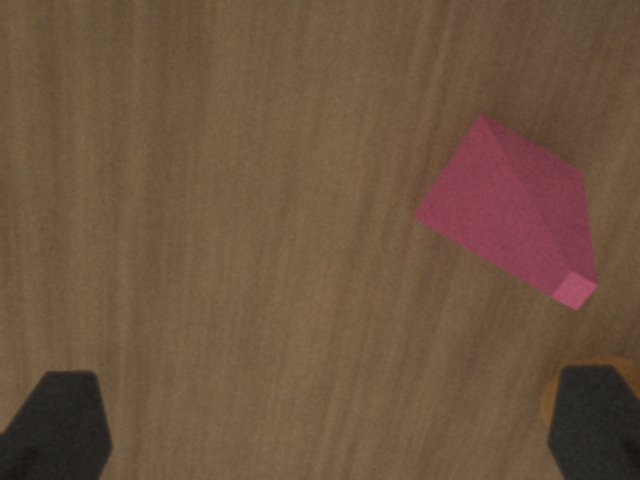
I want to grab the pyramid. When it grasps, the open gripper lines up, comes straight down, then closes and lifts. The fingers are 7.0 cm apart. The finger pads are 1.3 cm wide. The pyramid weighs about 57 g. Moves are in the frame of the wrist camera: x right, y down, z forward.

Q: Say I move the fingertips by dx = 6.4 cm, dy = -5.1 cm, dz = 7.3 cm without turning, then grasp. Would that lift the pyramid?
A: No.

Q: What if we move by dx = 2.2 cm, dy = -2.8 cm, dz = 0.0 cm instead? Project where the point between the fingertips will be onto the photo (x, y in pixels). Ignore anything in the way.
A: [469, 231]
